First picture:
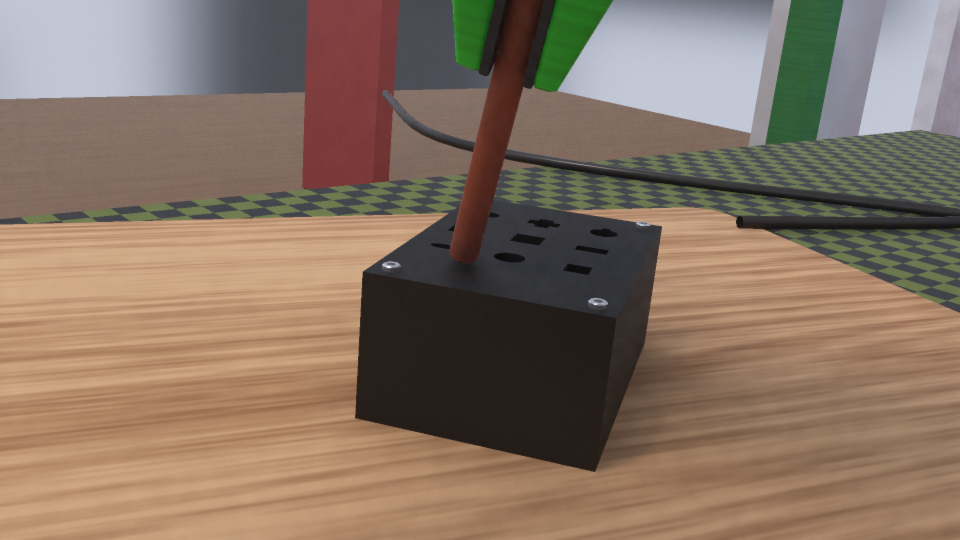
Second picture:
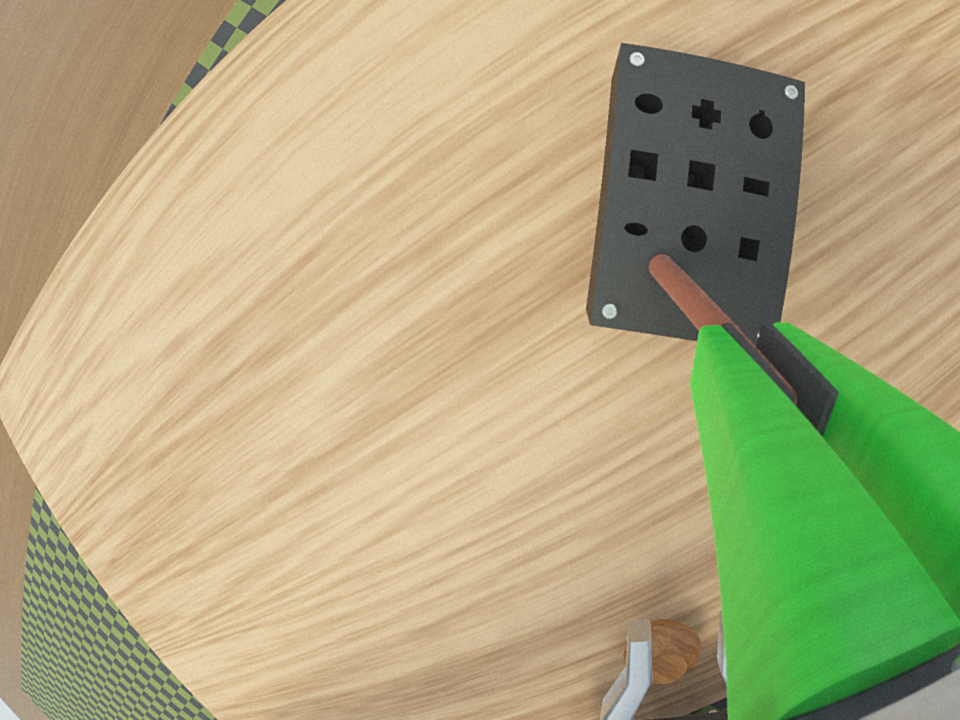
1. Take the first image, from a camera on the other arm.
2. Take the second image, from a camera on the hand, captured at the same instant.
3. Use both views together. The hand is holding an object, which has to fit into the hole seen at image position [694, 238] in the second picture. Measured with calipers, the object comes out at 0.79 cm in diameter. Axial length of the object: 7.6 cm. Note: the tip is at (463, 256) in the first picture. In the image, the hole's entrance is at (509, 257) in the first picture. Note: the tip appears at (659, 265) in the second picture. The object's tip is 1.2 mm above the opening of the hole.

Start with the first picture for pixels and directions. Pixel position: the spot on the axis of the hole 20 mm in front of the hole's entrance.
(516, 186)
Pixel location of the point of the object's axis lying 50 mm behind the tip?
(505, 90)
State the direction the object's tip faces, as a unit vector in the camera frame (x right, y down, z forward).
[-0.21, 0.77, 0.60]
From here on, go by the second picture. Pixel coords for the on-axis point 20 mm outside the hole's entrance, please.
(710, 238)
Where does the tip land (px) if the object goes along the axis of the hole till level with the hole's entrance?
(658, 264)
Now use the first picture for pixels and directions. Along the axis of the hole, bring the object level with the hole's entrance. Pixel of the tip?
(462, 260)
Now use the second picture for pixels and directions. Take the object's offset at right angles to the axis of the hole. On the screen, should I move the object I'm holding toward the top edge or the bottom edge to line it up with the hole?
top
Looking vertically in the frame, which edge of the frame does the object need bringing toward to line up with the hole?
The top edge
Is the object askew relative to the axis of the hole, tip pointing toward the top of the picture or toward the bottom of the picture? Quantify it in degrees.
Up, 17.7°
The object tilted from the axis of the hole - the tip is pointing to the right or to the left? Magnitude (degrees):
Left, 10.8°
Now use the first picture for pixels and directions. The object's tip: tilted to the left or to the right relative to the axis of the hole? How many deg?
Left, 8.0°
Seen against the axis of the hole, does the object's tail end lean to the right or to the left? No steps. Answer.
Right
